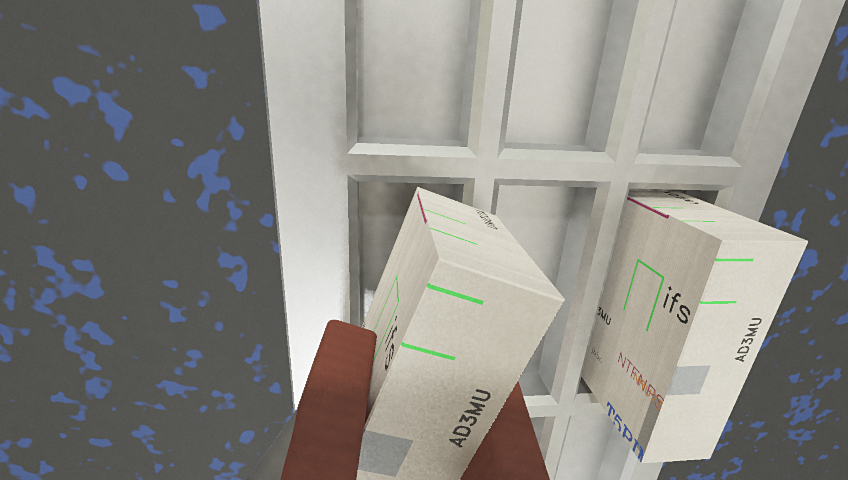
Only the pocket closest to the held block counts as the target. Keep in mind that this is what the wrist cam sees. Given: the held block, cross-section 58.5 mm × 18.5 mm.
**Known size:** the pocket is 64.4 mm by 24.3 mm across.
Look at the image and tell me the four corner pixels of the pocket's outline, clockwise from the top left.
(356, 183), (465, 186), (444, 404), (358, 408)
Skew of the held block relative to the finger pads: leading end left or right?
left
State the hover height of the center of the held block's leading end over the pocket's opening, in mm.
6.0
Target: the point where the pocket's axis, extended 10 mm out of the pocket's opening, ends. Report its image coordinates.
(410, 332)
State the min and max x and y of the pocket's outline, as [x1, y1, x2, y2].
[356, 183, 465, 408]
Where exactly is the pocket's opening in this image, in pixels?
(406, 309)
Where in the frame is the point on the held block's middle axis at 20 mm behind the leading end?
(414, 370)
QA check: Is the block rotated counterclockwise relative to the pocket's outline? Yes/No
No
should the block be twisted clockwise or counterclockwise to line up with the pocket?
counterclockwise
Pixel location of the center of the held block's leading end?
(408, 313)
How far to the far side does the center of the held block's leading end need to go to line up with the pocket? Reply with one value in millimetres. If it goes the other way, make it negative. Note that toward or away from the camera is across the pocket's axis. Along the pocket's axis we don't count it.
2.7
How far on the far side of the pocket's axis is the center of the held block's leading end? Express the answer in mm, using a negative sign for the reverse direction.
-2.7
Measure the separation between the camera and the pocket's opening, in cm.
10.2 cm
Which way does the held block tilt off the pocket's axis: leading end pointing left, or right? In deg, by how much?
1° right
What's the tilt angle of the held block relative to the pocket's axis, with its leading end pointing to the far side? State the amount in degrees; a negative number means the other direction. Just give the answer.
1
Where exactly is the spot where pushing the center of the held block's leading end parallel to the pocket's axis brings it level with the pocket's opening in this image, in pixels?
(406, 300)
